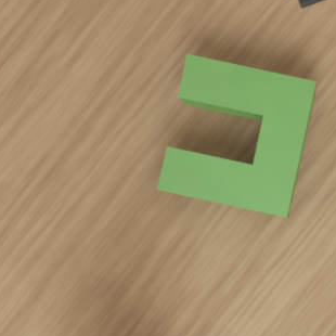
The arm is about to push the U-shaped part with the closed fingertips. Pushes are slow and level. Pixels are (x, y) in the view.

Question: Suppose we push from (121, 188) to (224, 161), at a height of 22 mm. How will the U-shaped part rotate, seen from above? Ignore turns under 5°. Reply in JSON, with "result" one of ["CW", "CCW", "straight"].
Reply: {"result": "CCW"}
